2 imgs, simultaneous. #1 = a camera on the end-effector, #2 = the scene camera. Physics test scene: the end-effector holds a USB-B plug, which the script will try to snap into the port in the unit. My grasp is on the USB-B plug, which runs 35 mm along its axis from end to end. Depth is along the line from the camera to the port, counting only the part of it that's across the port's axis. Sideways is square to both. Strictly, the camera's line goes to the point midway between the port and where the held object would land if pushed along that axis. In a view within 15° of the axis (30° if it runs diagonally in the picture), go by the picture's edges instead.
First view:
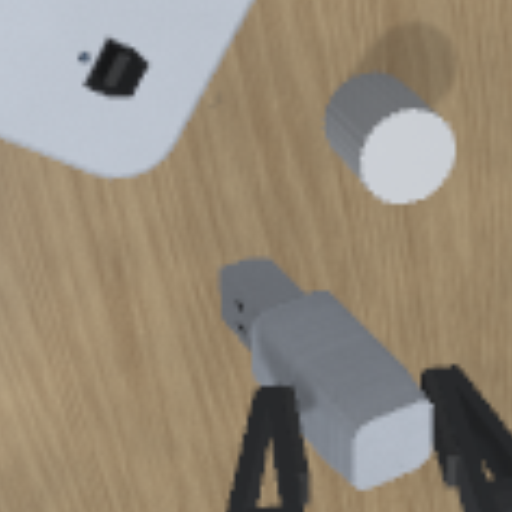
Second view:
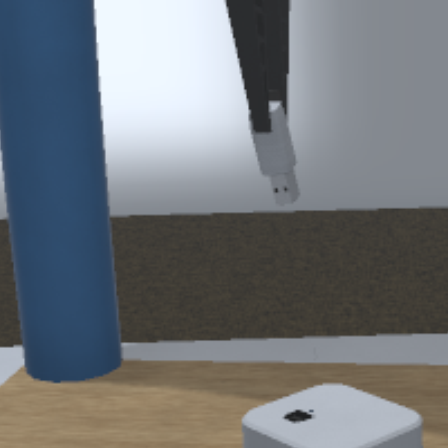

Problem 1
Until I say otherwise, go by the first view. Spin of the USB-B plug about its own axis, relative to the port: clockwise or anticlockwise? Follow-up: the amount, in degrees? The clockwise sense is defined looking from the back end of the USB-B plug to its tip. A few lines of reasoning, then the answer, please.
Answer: Across its tip, its midline runs from [219, 292] to [270, 275]
Matched to the port, that would run from [223, 277] to [266, 290]
So it's rolled about 35° anticlockwise
Answer: Anticlockwise, 35°
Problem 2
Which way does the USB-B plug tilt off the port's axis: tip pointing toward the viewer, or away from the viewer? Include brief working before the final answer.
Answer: If it were straight, the USB-B plug would be seen about 32° from end-on
It's seen about 44° from end-on
Its back end leans 44 - 32 = 12° away from the viewer, so its tip points toward the viewer
Answer: Toward
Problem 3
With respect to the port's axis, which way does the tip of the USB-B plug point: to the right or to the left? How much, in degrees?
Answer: Left, 8°
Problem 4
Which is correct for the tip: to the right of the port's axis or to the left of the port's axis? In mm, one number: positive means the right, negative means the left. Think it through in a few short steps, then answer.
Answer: Tip at [245, 284], port at [117, 71]
Gap along the axis ≈ 83.3 mm
Pushed straight in, it lands at [116, 72]
Its miss has a component of 1.7 px to the left
Scale that way ≈ 5.64 px/mm
Offset = 1.7 / 5.64 = 0.3 mm
Answer: -0.3
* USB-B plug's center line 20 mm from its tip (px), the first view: [325, 371]
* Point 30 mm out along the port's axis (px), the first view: [154, 131]
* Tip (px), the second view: [287, 200]
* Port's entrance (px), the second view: [297, 416]
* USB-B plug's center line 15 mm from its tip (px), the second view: [277, 161]
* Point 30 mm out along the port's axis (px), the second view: [294, 341]
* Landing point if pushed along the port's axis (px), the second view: [297, 416]
